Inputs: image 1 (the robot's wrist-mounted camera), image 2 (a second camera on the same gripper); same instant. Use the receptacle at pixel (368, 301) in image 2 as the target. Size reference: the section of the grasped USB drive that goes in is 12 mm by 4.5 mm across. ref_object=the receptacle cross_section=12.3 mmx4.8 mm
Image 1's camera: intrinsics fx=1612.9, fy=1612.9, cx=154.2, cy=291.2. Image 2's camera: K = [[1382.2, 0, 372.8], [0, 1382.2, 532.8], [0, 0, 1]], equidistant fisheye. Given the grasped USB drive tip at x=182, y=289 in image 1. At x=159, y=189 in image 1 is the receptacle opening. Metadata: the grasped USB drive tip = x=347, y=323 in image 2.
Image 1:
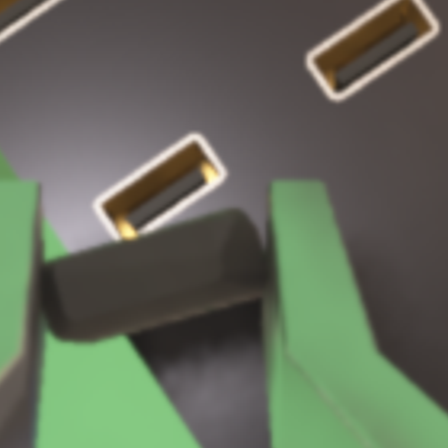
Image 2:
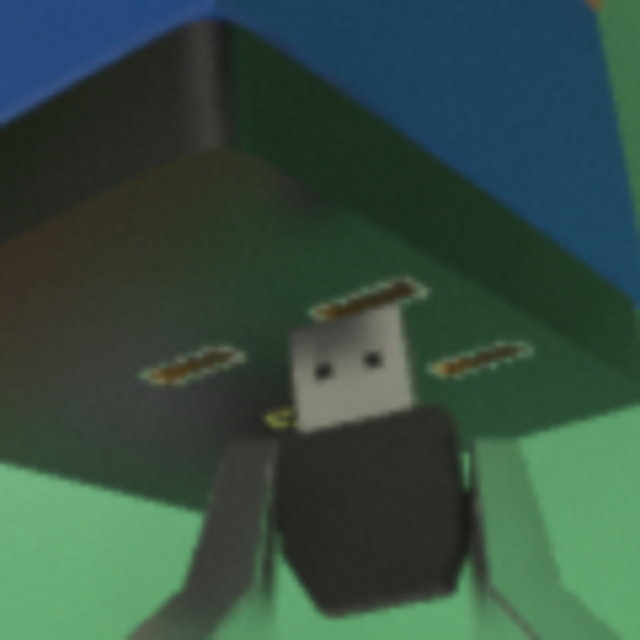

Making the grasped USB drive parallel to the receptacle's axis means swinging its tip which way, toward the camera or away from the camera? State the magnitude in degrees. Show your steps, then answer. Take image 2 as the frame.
If it were straight, the grasped USB drive would be seen about 67° from end-on
It's seen about 65° from end-on
Its tail end leans 67 - 65 = 2° toward the camera, so its tip points away from the camera
Final answer: Toward, 2°

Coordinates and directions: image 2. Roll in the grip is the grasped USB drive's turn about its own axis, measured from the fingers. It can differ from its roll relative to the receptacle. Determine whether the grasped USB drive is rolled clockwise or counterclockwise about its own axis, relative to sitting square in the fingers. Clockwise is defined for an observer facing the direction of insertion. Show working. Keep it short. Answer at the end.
Across its tip, its midline runs from x=293, y=337 to x=402, y=310
Square in the fingers, that would run from x=290, y=331 to x=404, y=317
So it's rolled about 15° counterclockwise
Final answer: Counterclockwise

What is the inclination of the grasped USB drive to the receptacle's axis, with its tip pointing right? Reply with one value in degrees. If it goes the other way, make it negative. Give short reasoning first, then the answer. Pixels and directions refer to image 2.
Tip at x=347, y=323
30 mm back along its center line: x=386, y=601
If it were straight, that would be at x=373, y=604
The difference has a component of 13.1 px right
At about 10.16 px/mm, that's 13.1 / 10.16 = 1.3 mm
Its tail end leans asin(1.3 / 30) = 2° that way, so its tip points left
Final answer: -2

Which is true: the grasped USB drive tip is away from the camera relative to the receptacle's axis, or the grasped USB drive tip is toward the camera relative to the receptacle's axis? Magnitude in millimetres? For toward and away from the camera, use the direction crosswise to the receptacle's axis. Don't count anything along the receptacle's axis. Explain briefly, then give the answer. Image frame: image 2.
Tip at x=347, y=323, receptacle at x=368, y=301
Gap along the axis ≈ 7.1 mm
Pushed straight in, it lands at x=341, y=263
Its miss has a component of 41.0 px toward the camera
Scale that way ≈ 3.71 px/mm
Offset = 41.0 / 3.71 = 11.1 mm
Final answer: Toward, 11.1 mm

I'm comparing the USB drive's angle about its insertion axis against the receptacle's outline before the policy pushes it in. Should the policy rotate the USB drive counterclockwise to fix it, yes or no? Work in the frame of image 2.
Yes.

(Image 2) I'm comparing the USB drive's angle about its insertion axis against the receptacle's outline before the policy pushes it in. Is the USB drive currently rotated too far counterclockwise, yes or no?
No.

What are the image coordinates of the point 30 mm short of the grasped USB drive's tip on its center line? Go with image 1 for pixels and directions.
x=138, y=271

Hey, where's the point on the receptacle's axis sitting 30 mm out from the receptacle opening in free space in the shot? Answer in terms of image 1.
x=128, y=138

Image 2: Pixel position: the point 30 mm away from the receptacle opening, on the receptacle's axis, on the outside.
x=394, y=557

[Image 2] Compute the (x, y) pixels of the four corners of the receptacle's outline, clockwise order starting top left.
x=312, y=311, x=402, y=279, x=425, y=292, x=336, y=323

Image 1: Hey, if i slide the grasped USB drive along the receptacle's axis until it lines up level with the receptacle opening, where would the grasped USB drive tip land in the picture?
x=187, y=295
